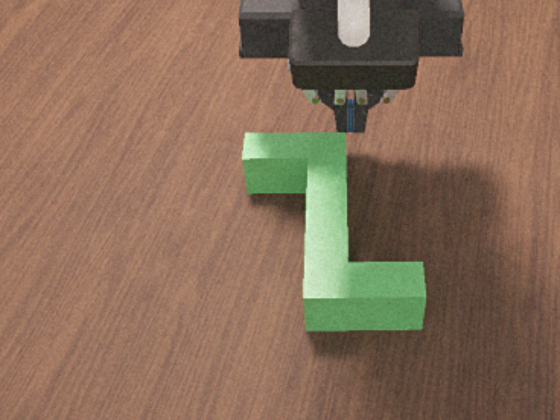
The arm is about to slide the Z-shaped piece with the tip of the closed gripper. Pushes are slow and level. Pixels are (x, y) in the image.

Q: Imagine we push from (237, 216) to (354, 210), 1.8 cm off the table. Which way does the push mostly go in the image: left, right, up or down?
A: right

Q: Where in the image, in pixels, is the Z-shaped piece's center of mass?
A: (327, 224)

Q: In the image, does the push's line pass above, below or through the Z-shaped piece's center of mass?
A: Above it

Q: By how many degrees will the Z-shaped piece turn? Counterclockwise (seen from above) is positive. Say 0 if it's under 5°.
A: -14
